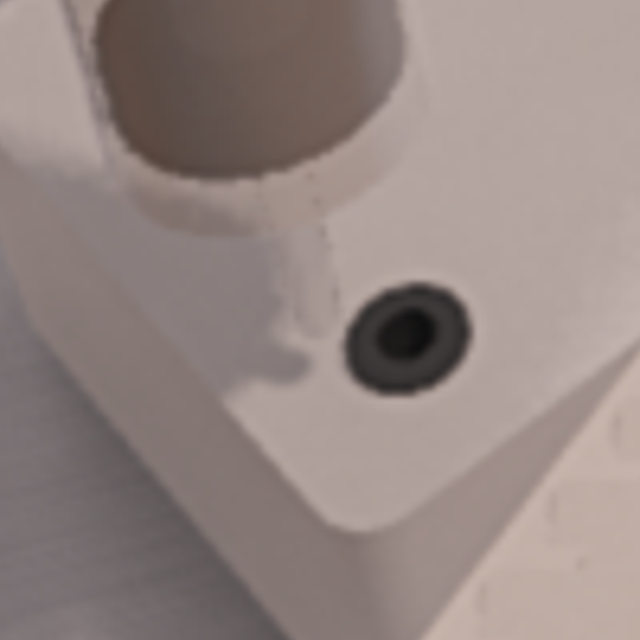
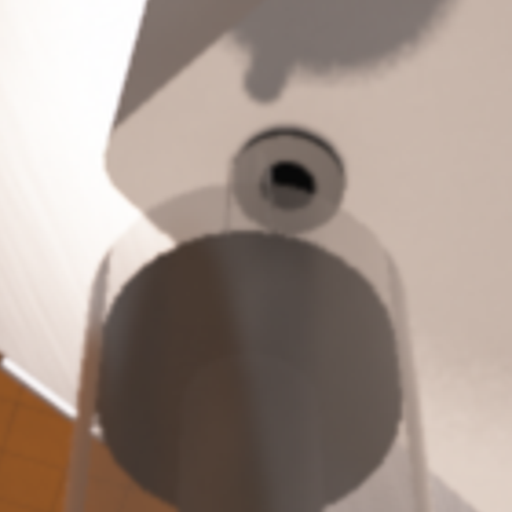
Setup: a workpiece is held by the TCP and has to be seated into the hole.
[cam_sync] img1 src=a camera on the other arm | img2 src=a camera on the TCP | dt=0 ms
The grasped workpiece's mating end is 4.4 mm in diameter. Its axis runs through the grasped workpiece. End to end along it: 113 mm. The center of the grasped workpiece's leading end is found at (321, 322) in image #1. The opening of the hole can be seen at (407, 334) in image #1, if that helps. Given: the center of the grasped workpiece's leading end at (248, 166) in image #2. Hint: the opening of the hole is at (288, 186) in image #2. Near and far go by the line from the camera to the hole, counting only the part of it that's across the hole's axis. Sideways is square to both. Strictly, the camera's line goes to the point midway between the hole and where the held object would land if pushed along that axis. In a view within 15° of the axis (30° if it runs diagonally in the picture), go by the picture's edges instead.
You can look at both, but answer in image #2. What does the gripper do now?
Tilt the workpiece's back end 5° to the left and 2° further from the camera, pivoting on its tip. Move the workpiece 3.6 mm to the right and 5.0 mm further from the camera. Then slide it straight in.
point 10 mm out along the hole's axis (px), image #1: (389, 258)
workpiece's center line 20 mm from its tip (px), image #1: (276, 142)
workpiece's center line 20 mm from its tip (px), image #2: (249, 300)
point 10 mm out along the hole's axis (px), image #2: (280, 249)
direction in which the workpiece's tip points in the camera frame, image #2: [-0.08, -0.67, 0.74]
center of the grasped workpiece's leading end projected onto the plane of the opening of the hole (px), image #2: (254, 130)
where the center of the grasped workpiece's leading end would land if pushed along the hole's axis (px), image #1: (332, 367)
